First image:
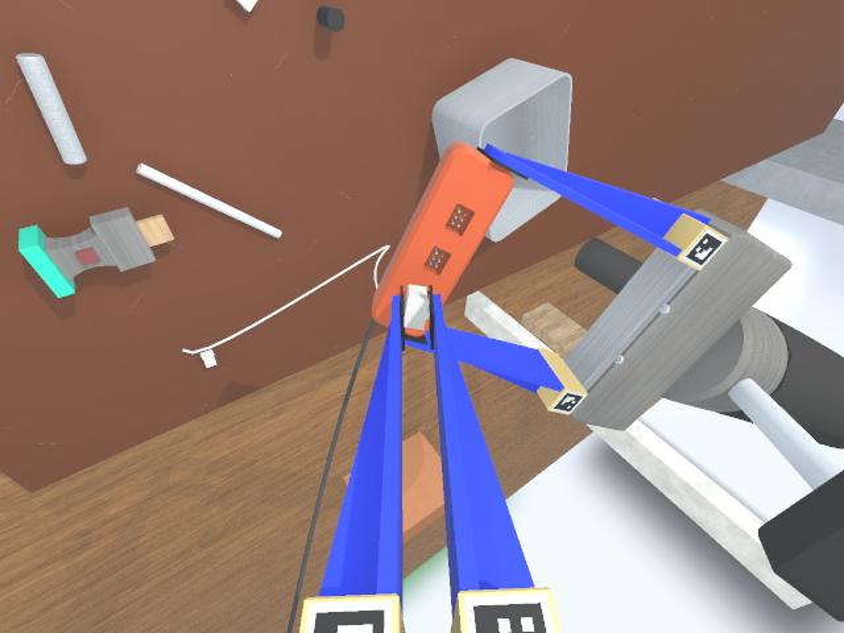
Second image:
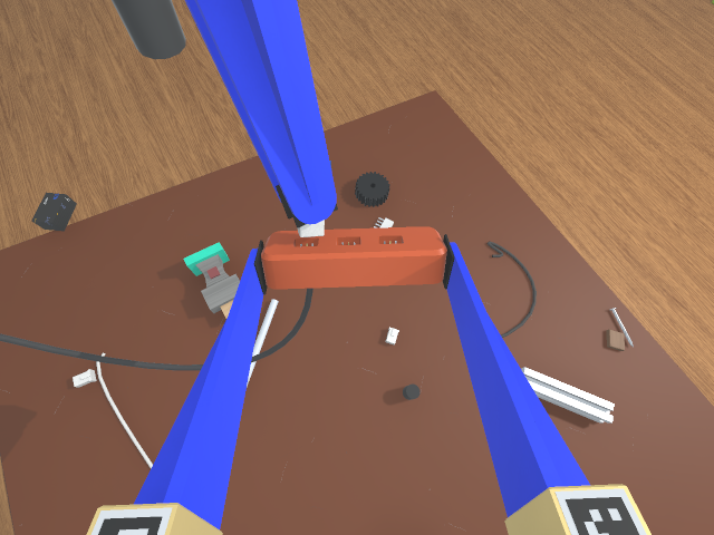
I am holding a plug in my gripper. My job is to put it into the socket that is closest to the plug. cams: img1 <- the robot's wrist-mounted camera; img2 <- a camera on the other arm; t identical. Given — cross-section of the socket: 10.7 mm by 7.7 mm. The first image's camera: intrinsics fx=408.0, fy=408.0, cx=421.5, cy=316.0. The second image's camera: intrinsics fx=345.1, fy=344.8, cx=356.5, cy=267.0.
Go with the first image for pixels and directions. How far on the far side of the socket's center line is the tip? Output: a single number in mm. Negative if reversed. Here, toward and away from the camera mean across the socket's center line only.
-2.6

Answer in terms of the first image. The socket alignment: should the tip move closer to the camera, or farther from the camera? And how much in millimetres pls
Farther, 2.6 mm

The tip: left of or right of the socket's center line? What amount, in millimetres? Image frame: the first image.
Left, 0.3 mm

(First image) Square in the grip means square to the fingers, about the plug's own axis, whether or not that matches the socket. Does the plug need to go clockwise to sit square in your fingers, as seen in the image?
No

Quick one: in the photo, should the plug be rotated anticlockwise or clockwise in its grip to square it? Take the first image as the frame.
It should be rotated anticlockwise in its grip.

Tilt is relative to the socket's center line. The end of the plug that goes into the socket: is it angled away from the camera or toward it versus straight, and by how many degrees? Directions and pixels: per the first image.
Away from the camera, 5°

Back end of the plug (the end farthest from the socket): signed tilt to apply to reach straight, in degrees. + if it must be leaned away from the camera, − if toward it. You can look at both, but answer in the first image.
5°

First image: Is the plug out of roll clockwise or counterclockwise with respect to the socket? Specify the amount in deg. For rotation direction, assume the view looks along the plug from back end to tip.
Counterclockwise, 16 degrees

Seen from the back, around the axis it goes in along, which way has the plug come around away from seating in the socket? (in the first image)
Counterclockwise
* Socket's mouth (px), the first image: (415, 298)
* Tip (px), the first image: (415, 297)
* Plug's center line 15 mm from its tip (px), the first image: (415, 312)
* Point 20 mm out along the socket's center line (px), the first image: (417, 324)
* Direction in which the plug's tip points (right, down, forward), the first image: [-0.03, -0.43, 0.90]
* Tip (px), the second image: (310, 233)
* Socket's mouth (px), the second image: (306, 242)
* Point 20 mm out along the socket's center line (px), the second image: (301, 198)
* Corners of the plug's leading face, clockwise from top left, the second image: (297, 231), (320, 229), (324, 236), (300, 237)
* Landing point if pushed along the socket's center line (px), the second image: (311, 240)
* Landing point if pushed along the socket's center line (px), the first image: (415, 293)
